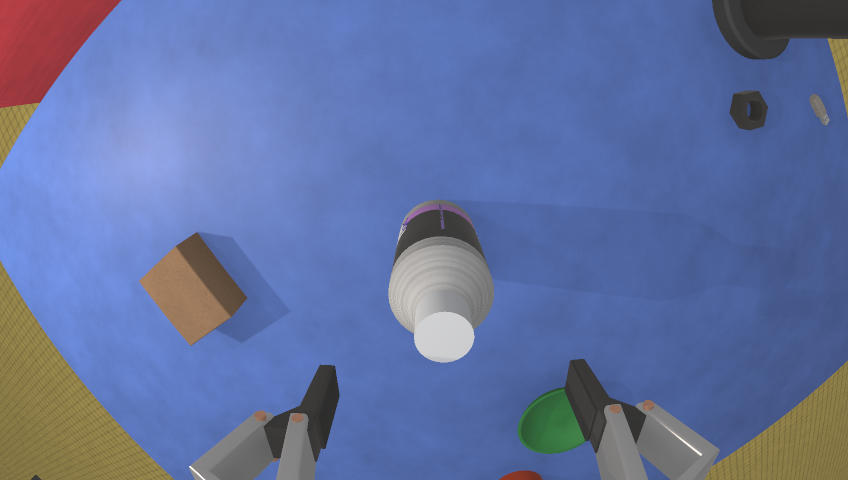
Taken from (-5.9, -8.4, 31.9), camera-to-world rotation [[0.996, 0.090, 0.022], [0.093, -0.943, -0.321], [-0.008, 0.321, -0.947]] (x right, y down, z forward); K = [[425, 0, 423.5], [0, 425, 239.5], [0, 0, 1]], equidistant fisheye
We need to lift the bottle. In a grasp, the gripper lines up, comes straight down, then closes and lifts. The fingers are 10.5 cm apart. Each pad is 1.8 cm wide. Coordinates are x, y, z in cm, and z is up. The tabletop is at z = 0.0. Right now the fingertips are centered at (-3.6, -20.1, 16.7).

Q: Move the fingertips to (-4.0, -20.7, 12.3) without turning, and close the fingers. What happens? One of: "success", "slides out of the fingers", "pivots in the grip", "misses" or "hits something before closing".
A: slides out of the fingers

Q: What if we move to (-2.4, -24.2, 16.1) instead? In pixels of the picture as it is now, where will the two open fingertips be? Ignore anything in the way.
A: (364, 437) and (565, 430)

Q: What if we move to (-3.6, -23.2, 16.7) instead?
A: (338, 429) and (550, 424)

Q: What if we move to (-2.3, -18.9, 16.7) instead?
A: (366, 362) and (599, 353)
